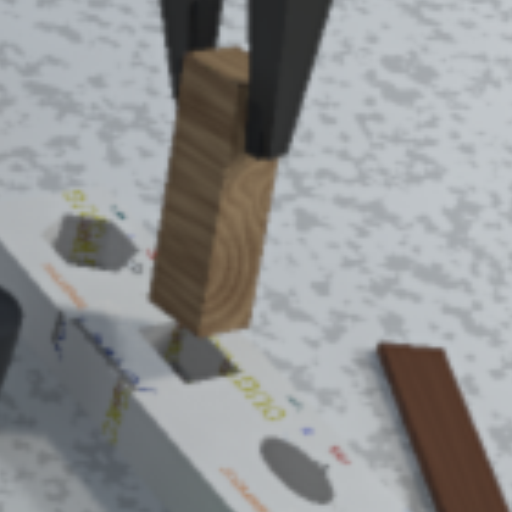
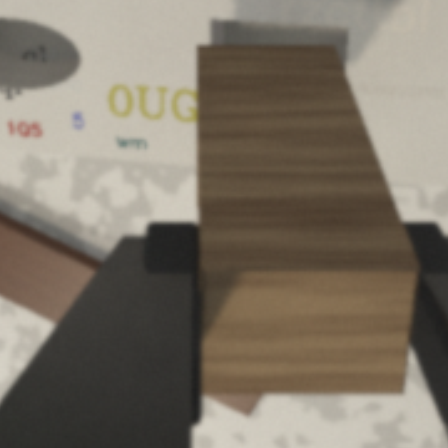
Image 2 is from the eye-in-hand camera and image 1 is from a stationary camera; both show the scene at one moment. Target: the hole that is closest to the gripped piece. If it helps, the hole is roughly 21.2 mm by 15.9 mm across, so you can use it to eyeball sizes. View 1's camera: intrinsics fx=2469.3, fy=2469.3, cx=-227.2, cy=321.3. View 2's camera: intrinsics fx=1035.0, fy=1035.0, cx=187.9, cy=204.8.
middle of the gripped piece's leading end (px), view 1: (198, 315)
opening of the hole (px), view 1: (188, 350)
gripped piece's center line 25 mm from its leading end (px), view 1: (214, 216)
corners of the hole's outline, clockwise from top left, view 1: (135, 328), (190, 317), (241, 372), (185, 384)
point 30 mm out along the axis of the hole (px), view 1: (222, 247)
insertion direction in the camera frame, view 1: [-0.15, 0.78, 0.60]
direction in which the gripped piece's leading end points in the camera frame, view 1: [-0.06, 0.88, 0.47]
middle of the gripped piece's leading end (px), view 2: (263, 91)
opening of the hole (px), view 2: (277, 72)
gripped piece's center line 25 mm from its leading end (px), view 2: (276, 165)
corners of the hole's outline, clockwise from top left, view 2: (210, 18), (349, 27), (341, 124), (209, 114)
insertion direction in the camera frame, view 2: [0.19, -0.46, 0.87]
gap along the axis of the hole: 11.3 mm
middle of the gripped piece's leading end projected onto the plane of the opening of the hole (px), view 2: (273, 65)
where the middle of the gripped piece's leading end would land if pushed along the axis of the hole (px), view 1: (185, 353)
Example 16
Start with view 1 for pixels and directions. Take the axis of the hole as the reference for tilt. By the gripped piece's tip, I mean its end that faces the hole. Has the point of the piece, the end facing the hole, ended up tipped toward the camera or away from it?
Toward the camera
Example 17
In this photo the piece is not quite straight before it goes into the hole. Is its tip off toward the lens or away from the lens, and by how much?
Toward the lens, 7.8°
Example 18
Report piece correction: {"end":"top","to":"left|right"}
{"end":"top","to":"right"}
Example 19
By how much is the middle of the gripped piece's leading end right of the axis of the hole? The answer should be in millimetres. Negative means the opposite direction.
-0.4
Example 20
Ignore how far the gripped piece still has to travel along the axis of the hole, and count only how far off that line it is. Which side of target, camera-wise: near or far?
Near.
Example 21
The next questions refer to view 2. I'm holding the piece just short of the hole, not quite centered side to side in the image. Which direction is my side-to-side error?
Leftward.
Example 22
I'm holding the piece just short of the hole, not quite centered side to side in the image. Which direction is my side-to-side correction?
Rightward.
